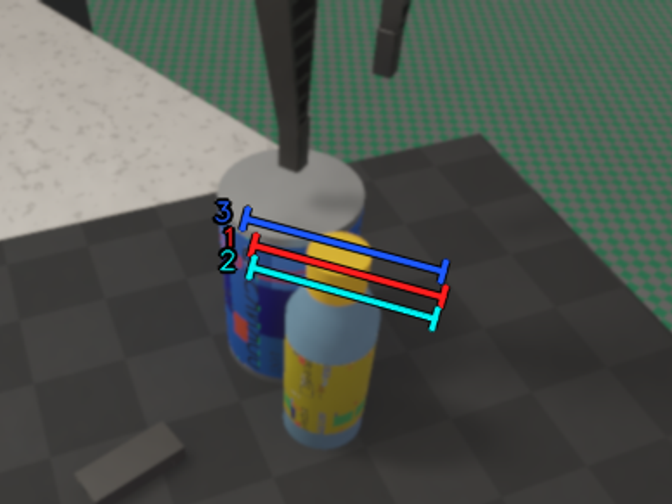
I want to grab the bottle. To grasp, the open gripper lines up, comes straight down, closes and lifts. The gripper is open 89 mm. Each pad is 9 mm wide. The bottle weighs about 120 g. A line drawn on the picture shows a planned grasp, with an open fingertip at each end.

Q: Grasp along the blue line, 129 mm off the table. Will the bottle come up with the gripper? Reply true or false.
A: false
